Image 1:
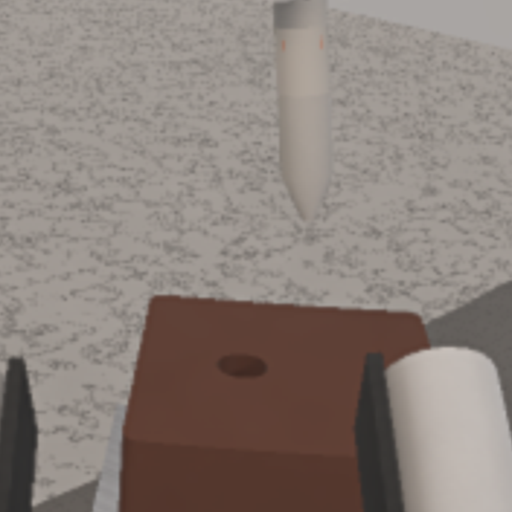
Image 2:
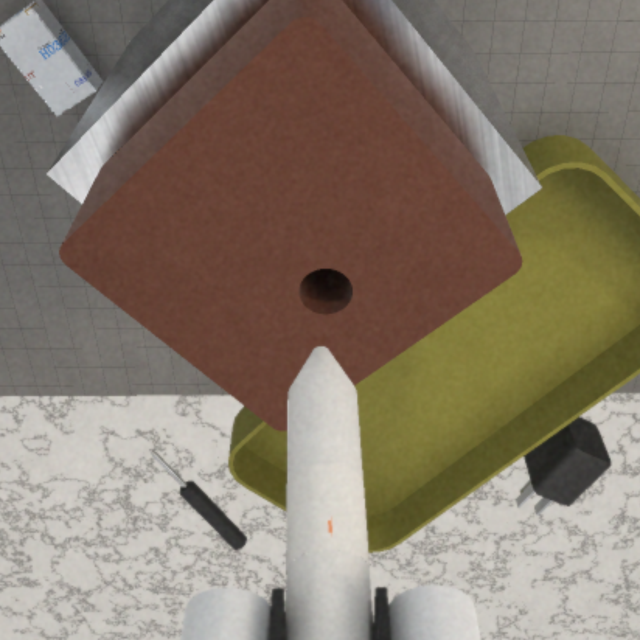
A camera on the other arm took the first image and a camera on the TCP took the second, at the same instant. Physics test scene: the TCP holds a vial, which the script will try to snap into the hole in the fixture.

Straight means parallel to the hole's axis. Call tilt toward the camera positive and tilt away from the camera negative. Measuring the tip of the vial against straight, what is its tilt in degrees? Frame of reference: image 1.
+4.5°
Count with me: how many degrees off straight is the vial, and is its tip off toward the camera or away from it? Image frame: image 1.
4.5 degrees, toward the camera.
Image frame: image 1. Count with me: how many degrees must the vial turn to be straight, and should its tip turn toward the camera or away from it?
4.5 degrees, away from the camera.
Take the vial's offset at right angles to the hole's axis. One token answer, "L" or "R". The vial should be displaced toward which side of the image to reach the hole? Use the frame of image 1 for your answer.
L
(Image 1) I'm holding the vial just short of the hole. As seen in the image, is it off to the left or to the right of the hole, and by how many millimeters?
To the right, 12.4 mm
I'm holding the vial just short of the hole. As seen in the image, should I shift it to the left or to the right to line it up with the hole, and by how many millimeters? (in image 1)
To the left, 12.4 mm
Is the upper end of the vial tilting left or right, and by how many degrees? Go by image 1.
Left, 7.4 degrees
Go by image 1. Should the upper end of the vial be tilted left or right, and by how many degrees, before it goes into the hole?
Right, 7.4 degrees
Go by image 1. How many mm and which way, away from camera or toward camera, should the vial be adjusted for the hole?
8.5 mm away from the camera.
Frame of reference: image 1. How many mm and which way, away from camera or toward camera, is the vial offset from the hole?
8.5 mm toward the camera.
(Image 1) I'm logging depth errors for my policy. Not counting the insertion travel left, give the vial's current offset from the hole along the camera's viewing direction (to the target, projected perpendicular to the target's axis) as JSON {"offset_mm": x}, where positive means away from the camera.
{"offset_mm": -8.5}
